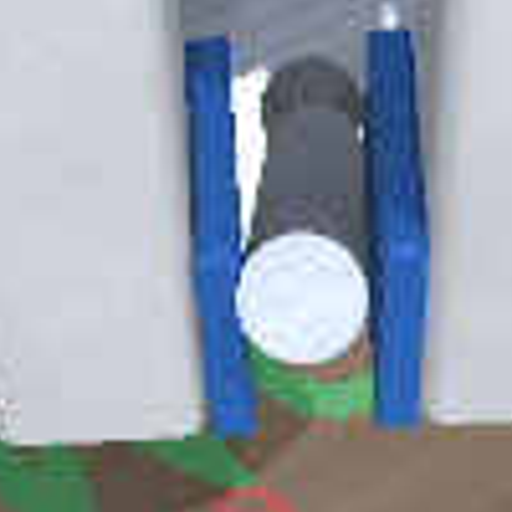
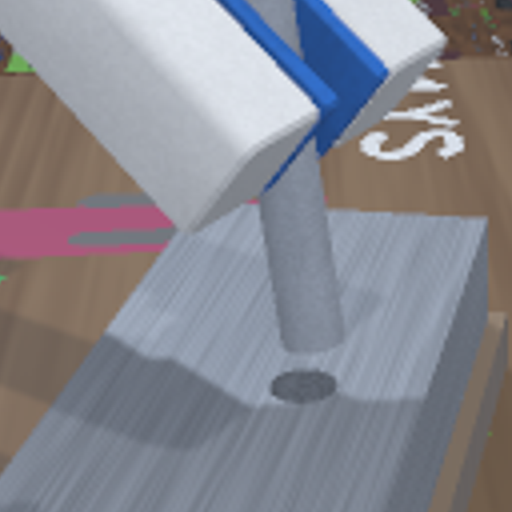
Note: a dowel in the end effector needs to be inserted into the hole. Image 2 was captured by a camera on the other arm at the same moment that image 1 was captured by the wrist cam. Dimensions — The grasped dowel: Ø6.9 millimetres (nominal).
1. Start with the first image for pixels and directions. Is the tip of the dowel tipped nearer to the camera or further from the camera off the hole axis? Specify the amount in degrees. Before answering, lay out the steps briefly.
If it were straight, the dowel would be seen about 17° from end-on
It's seen about 10° from end-on
Its rear end leans 17 - 10 = 7° nearer to the camera, so its tip points further from the camera
Answer: Further, 7 degrees
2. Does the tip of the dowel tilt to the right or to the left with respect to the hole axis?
Right
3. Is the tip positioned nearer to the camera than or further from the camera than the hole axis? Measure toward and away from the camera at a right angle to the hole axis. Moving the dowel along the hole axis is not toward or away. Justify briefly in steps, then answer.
The first image: tip at (314, 156), hole at (311, 109)
The second image: tip at (313, 339), hole at (303, 386)
Let g be the gap along the axis, d the offset away from the first image's camera, and s the offset to the right in the first image
s ≈ -0.1 mm
In the first image it looks 3.1 mm out along the axis: 0.28 g + 0.96 d = 3.1
In the second image it looks 4.8 mm out along the axis: 0.88 g - 0.24 d + 0.41 s = 4.8
Solving: g = 5.9 mm, d = 1.5 mm
Answer: Further
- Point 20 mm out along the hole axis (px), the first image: (321, 200)
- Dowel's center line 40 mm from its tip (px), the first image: (302, 295)
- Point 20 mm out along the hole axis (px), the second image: (298, 214)
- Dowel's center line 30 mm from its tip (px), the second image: (270, 75)
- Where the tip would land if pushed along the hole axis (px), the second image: (315, 389)
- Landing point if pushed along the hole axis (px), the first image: (312, 130)
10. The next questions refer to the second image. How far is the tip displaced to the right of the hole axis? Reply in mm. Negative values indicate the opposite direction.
1.2
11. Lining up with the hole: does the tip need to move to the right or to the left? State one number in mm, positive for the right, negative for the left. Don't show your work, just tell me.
-1.2
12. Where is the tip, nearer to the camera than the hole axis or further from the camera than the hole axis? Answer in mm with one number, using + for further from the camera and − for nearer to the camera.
-0.8
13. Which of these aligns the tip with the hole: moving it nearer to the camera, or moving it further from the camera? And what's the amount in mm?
Further, 0.8 mm
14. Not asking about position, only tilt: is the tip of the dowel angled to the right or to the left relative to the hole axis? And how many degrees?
Right, 7 degrees
